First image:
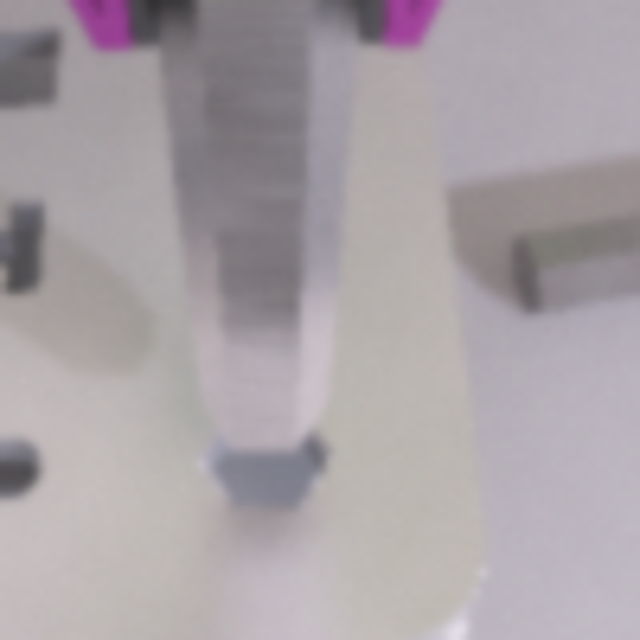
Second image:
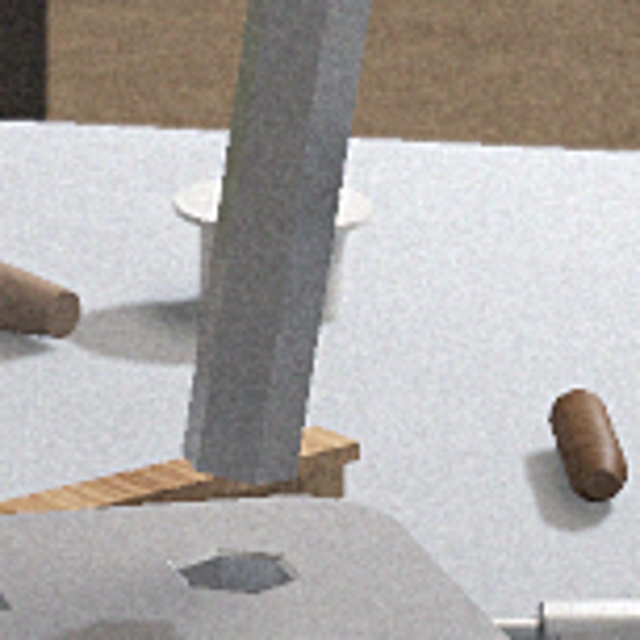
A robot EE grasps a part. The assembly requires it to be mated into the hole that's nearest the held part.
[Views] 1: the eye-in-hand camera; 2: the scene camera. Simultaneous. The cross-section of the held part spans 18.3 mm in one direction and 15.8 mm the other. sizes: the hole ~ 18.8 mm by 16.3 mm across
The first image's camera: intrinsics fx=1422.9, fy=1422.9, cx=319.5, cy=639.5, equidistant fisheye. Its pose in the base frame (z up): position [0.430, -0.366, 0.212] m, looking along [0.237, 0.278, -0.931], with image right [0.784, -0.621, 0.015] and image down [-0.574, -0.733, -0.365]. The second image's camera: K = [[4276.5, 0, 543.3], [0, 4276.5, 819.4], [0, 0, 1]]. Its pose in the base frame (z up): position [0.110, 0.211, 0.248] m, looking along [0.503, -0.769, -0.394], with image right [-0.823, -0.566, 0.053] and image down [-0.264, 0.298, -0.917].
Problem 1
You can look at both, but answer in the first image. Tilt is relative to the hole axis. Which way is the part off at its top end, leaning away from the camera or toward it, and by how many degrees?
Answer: Toward the camera, 7.3°
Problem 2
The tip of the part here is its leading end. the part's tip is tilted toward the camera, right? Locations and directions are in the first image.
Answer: no
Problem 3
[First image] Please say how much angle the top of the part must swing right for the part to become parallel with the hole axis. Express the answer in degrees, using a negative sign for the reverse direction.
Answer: -0.4
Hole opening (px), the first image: [265, 456]
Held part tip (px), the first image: [264, 398]
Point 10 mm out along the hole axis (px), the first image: [264, 423]
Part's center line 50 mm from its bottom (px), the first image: [260, 218]
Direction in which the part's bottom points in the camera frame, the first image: [-0.03, 0.24, 0.97]
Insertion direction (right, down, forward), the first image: [-0.01, 0.37, 0.93]
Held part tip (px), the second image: [238, 466]
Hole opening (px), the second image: [236, 570]
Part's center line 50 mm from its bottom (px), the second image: [287, 145]
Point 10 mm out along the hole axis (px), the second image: [238, 509]
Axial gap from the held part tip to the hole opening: 17 mm
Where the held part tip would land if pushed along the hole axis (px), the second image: [235, 570]
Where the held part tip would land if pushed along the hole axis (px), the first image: [266, 455]
